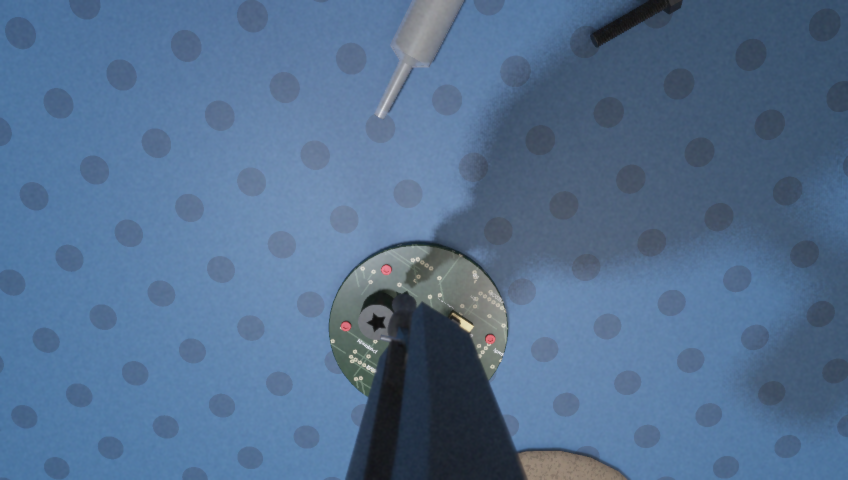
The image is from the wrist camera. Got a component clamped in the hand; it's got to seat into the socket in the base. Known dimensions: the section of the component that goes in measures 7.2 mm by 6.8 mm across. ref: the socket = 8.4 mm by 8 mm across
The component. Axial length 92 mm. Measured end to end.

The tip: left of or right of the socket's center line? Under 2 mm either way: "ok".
Right

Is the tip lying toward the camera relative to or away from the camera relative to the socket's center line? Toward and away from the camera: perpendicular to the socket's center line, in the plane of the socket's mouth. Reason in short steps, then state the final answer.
Tip at (401, 298), socket at (377, 322)
Gap along the axis ≈ 0.7 mm
Pushed straight in, it lands at (401, 297)
Its miss has a component of 29.2 px toward the camera
Scale that way ≈ 2.39 px/mm
Offset = 29.2 / 2.39 = 12.2 mm
Answer: Toward

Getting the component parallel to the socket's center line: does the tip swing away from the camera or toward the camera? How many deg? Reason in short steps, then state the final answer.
Tip at (401, 298)
30 mm back along its center line: (407, 313)
If it were straight, that would be at (397, 327)
The difference has a component of 14.7 px toward the camera
At about 2.74 px/mm, that's 14.7 / 2.74 = 5.4 mm
Its back end leans asin(5.4 / 30) = 10° that way, so its tip points away from the camera
Answer: Toward, 10°

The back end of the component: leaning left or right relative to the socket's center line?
Right

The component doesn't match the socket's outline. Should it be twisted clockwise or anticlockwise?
clockwise

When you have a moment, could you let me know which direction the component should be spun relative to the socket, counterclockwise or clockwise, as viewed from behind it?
Clockwise
